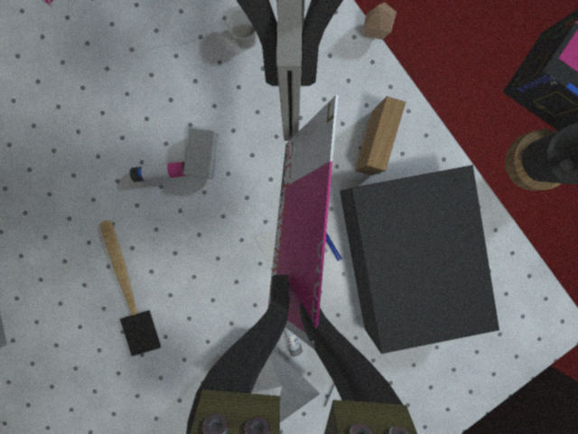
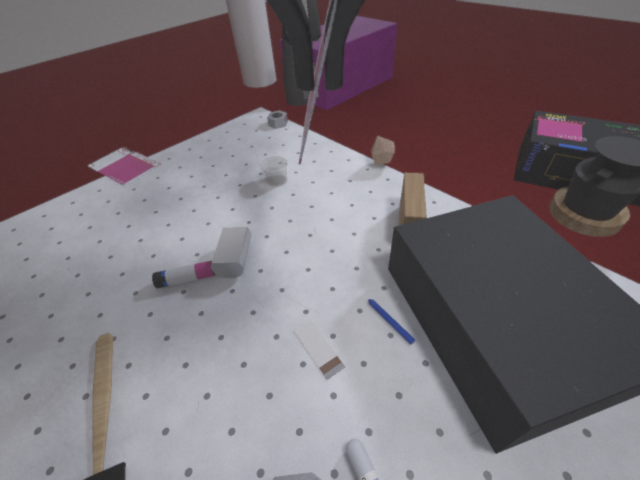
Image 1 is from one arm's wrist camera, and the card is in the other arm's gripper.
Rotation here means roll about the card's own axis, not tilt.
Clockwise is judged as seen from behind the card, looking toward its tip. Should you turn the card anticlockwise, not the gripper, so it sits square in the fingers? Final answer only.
Yes
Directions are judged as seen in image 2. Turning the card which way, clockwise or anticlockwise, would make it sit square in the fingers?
Anticlockwise
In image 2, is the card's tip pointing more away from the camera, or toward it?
Away
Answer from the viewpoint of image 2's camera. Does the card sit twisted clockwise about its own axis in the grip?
Yes
